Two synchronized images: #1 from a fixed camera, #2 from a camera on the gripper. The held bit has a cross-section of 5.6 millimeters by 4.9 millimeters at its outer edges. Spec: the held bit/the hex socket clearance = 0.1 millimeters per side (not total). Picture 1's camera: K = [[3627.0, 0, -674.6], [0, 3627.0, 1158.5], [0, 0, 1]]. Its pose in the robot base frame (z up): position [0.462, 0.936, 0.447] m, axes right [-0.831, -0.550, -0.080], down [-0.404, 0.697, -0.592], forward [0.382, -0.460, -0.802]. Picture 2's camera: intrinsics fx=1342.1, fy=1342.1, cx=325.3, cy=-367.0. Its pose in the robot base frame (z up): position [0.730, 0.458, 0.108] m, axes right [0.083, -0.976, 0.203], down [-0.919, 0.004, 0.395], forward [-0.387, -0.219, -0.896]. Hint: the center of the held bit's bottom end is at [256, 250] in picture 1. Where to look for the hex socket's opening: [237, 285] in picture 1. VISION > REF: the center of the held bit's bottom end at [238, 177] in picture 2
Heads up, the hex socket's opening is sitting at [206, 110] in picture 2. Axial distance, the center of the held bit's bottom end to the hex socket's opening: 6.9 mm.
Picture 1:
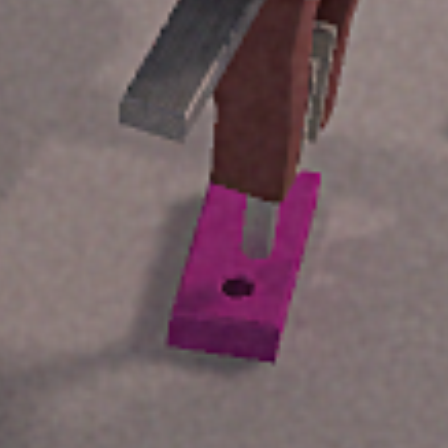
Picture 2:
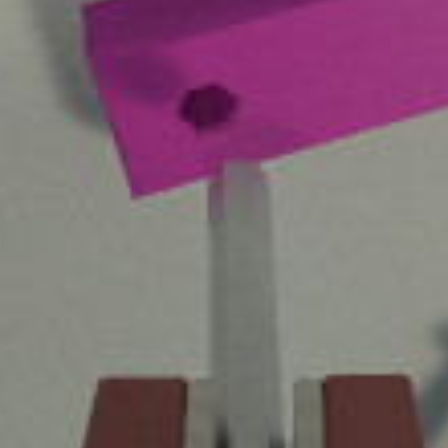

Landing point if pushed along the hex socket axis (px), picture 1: [251, 281]

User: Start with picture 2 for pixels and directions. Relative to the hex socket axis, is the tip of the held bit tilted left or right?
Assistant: Right

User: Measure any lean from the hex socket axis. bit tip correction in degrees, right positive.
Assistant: -7
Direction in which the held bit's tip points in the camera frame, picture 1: [0.13, 0.50, 0.86]
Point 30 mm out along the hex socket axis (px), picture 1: [258, 148]

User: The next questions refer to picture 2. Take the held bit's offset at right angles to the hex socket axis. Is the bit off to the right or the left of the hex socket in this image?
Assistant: The right

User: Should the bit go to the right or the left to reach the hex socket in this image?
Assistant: The left
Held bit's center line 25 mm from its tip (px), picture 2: [246, 433]

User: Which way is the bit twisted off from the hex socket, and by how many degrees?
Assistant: Clockwise, 13°

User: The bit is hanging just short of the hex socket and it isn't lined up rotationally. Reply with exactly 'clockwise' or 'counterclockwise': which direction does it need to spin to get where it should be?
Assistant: counterclockwise
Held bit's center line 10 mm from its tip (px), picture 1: [261, 209]
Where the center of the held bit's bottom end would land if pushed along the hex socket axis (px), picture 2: [228, 123]

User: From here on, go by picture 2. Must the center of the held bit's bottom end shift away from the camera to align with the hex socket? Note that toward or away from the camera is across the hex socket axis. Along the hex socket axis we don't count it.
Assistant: No

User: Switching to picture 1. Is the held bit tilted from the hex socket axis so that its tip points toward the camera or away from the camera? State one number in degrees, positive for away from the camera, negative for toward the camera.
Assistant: 7
